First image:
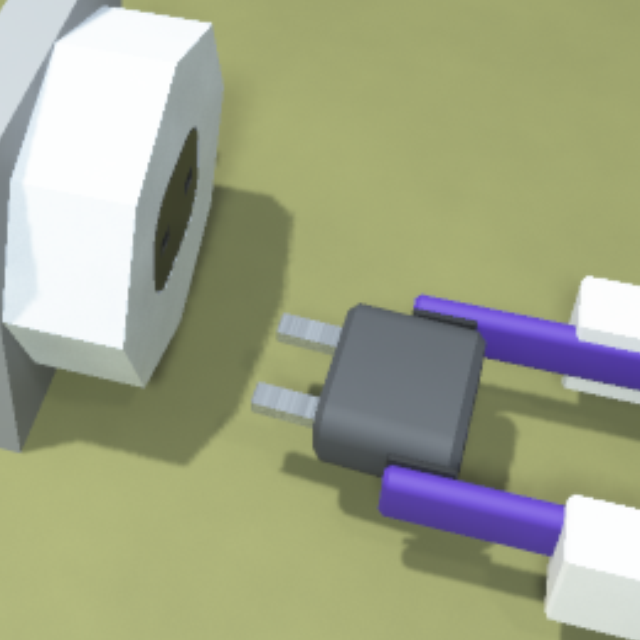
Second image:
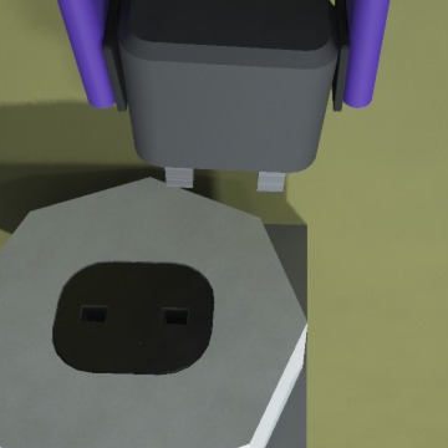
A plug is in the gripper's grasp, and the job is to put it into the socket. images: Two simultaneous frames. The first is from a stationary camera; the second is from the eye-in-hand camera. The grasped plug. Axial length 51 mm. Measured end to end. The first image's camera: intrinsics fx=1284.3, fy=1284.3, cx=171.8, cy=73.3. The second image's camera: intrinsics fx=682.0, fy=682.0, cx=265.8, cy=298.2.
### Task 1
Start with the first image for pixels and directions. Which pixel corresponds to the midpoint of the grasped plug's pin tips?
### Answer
[266, 360]
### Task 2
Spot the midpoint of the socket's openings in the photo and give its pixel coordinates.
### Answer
[177, 209]
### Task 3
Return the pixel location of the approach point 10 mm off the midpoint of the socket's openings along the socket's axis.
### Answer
[214, 216]
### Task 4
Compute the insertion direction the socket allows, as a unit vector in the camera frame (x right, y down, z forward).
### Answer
[-0.96, -0.17, 0.22]
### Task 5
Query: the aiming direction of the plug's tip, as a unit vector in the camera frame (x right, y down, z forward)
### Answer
[-0.94, -0.18, 0.30]
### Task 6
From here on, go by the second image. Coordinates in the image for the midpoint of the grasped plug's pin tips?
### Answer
[225, 183]
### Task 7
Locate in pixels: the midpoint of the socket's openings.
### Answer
[134, 315]
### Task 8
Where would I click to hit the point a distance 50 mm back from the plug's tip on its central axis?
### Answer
[230, 18]
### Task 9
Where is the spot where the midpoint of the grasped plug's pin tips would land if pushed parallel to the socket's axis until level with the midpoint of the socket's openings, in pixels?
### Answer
[230, 250]
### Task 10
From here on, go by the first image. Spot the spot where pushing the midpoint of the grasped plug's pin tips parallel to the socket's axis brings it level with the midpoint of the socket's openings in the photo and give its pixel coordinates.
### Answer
[152, 335]
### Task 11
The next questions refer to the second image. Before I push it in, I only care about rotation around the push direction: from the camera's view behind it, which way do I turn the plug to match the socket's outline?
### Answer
Clockwise
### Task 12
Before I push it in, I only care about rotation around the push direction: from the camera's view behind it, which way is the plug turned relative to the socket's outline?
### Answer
Counterclockwise
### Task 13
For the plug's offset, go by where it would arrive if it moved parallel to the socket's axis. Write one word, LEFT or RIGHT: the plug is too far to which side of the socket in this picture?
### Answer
RIGHT
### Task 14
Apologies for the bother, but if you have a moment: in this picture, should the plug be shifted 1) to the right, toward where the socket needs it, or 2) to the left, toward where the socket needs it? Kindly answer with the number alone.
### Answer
2
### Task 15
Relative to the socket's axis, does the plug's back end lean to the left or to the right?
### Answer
Right
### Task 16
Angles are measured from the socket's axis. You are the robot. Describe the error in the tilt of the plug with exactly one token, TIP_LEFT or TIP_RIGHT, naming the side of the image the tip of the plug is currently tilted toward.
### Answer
TIP_LEFT
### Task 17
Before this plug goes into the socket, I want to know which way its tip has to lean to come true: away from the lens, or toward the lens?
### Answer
Toward the lens
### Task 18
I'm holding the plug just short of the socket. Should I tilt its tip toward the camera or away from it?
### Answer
Toward the camera.
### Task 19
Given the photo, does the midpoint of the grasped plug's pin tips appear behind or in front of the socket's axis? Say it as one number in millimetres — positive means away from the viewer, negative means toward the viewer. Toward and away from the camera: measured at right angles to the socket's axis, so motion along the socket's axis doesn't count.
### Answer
14
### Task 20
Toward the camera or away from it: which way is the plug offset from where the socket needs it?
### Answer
Away
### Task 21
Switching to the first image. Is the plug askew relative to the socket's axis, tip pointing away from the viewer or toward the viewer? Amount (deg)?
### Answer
Away, 4 degrees
